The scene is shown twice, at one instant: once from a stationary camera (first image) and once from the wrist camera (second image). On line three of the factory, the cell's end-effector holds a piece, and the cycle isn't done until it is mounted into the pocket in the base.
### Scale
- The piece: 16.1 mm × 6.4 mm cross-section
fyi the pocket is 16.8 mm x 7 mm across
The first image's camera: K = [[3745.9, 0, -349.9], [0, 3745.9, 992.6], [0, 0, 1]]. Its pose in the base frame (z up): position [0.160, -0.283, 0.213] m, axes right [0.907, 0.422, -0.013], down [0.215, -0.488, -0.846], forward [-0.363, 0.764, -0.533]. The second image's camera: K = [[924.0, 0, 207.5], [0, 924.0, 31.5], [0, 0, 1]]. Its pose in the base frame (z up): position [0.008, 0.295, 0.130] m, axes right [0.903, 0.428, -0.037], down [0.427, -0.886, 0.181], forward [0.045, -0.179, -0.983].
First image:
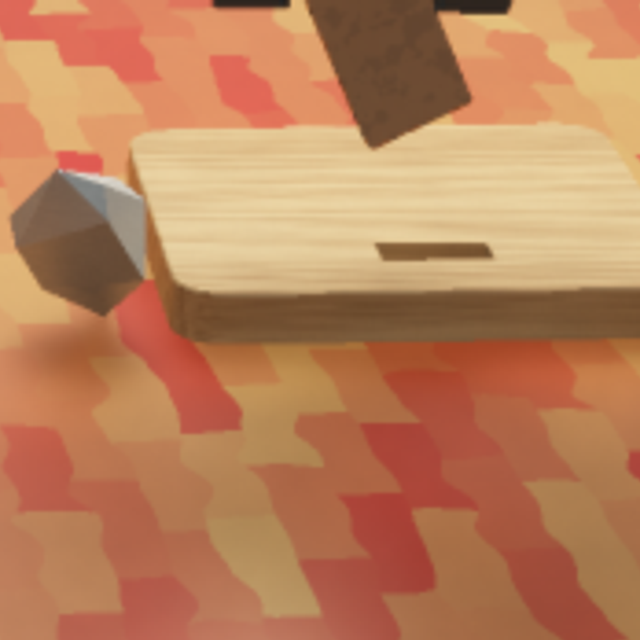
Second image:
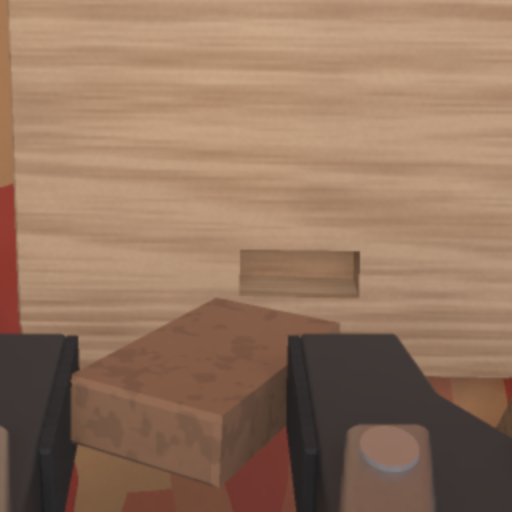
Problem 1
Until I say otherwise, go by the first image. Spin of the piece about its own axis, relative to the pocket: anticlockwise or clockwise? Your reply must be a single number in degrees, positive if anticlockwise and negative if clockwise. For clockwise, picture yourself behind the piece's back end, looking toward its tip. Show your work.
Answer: Across its tip, its midline runs from [371, 146] to [467, 101]
Matched to the pocket, that would run from [371, 146] to [467, 101]
So it's rolled about 0°
Answer: 0

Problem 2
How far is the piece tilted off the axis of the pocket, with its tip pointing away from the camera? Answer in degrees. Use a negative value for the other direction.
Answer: -5

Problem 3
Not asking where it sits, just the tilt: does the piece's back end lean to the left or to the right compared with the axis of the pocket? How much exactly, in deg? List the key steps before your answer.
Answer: Tip at [419, 124]
10 mm back along its center line: [393, 61]
If it were straight, that would be at [425, 57]
The difference has a component of 32.2 px to the left
At about 6.99 px/mm, that's 32.2 / 6.99 = 4.6 mm
Its back end leans asin(4.6 / 10) = 27° that way, so its tip points to the right
Answer: left, 27°

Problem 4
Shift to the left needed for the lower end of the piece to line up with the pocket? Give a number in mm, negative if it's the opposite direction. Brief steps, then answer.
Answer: Tip at [419, 124], pocket at [434, 251]
Gap along the axis ≈ 19.2 mm
Pushed straight in, it lands at [406, 249]
Its miss has a component of 27.6 px to the left
Scale that way ≈ 6.83 px/mm
Offset = 27.6 / 6.83 = 4.0 mm
Answer: -4.0
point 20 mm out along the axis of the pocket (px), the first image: [447, 121]
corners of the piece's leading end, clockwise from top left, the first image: [369, 143], [464, 98], [470, 104], [374, 150]
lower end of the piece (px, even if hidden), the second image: [276, 334]
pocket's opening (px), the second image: [299, 273]
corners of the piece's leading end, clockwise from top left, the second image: [221, 301], [337, 325], [334, 370], [219, 343]
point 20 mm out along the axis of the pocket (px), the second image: [309, 347]
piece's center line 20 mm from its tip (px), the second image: [197, 390]
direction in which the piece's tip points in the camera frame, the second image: [0.47, 0.01, 0.88]
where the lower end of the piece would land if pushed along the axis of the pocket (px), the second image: [271, 266]

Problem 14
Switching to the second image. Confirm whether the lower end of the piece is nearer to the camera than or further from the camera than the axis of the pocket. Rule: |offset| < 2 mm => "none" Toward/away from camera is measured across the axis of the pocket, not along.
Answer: none

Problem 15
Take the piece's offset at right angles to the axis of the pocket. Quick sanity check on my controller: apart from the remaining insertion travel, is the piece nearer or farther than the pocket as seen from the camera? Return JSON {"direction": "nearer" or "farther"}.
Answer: {"direction": "nearer"}
